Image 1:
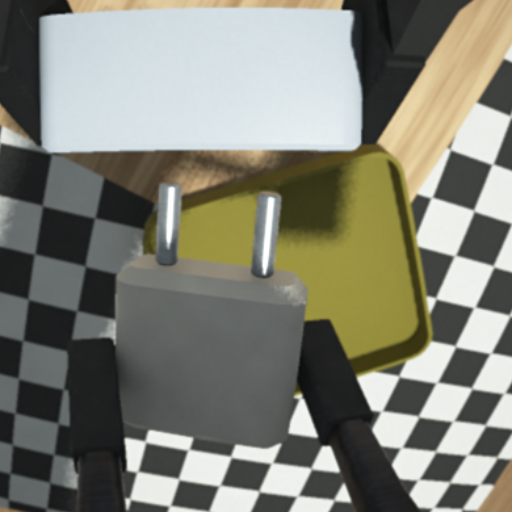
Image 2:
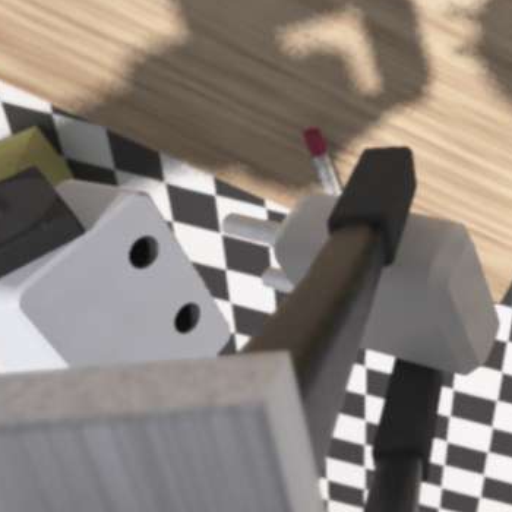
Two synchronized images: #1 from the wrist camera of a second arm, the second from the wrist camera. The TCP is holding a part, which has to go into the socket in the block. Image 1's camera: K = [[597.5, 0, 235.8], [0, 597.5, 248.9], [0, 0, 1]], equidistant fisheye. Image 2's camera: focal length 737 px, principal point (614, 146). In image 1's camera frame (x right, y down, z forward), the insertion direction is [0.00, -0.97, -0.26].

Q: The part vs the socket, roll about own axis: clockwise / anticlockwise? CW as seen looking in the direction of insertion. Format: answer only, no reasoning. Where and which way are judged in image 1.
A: Anticlockwise
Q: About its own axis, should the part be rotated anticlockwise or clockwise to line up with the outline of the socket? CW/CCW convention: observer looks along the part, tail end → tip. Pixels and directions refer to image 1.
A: Clockwise
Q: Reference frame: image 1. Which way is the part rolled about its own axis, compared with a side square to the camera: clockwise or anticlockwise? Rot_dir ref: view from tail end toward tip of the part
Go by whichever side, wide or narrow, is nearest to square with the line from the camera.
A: Anticlockwise
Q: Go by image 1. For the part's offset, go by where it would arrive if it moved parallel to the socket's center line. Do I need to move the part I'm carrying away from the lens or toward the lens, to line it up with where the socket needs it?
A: I need to move it toward the lens.
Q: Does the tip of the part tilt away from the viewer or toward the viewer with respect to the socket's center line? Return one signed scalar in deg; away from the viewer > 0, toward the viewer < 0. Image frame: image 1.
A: 0
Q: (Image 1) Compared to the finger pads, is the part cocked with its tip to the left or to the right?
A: Right
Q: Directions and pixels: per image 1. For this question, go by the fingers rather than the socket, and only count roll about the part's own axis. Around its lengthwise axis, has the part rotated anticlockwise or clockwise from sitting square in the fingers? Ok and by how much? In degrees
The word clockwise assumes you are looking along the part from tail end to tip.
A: 23° anticlockwise
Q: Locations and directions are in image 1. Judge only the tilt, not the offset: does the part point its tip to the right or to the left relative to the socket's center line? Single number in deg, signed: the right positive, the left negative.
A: +5
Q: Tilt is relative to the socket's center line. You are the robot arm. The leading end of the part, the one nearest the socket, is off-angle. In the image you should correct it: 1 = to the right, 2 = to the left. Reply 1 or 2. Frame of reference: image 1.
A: 2
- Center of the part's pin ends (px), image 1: (219, 187)
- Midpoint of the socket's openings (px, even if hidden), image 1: (215, 137)
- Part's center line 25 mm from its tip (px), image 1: (210, 312)
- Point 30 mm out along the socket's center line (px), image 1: (216, 308)
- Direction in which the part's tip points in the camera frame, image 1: [0.08, -0.96, -0.25]
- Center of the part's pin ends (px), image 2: (248, 250)
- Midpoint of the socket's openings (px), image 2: (166, 286)
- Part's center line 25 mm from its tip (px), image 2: (354, 276)
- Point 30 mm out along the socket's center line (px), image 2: (292, 312)
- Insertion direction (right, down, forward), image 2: [-0.95, -0.10, 0.28]
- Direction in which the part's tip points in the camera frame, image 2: [-0.96, -0.17, 0.24]
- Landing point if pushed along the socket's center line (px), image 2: (208, 243)
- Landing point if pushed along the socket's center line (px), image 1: (219, 132)
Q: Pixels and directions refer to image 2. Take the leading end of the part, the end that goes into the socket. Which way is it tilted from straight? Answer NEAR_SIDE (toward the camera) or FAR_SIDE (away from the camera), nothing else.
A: NEAR_SIDE
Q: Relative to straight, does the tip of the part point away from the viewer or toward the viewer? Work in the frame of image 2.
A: toward
